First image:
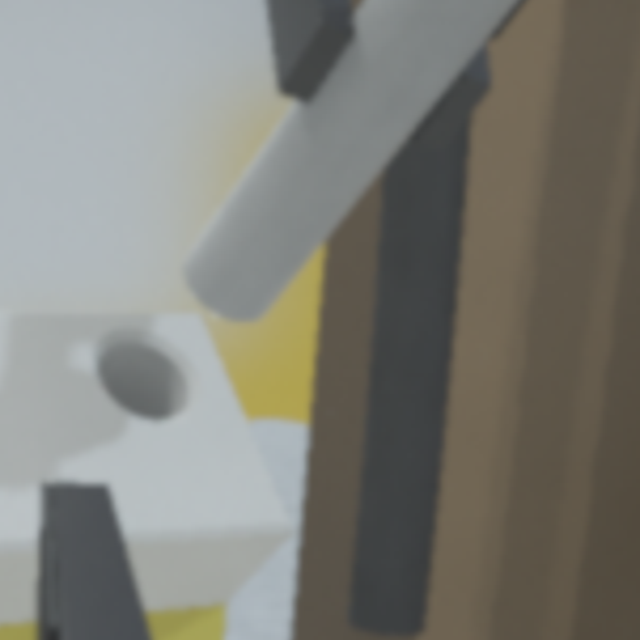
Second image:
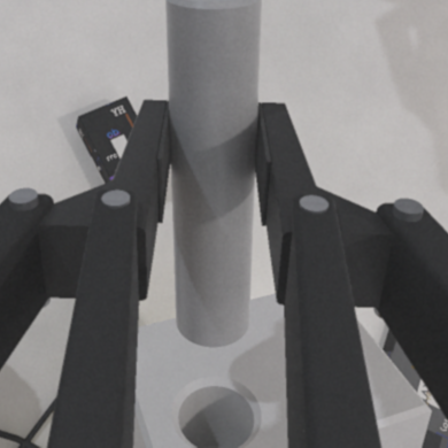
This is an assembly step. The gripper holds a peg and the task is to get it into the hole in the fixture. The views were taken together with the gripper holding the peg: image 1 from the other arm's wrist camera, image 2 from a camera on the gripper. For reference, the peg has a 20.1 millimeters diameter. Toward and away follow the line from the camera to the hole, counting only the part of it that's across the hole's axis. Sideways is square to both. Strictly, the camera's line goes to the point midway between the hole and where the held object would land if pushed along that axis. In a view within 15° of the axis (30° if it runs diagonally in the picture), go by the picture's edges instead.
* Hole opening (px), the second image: [216, 412]
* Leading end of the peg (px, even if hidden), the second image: [212, 322]
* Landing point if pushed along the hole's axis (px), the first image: [155, 386]
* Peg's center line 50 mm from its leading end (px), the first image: [361, 104]
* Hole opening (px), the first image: [147, 374]
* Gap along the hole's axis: 33.0 mm
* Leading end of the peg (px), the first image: [224, 287]
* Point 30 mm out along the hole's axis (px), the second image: [219, 338]
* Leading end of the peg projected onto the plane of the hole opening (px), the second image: [209, 404]
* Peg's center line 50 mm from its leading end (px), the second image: [213, 162]

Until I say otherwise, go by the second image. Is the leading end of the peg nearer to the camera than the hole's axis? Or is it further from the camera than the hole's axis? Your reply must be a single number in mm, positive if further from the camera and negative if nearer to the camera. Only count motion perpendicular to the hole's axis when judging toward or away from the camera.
+2.6

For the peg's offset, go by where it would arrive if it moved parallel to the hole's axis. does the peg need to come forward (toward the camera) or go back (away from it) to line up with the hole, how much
forward, 2.6 mm

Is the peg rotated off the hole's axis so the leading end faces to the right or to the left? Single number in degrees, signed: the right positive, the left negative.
+1

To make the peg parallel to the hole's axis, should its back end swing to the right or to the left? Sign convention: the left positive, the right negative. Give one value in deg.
-1

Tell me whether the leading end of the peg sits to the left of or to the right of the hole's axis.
Left

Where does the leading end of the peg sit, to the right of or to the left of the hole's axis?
Left
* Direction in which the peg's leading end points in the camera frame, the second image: [0.01, 0.89, 0.45]
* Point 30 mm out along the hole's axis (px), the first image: [208, 285]

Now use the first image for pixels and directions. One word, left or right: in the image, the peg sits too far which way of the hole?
right
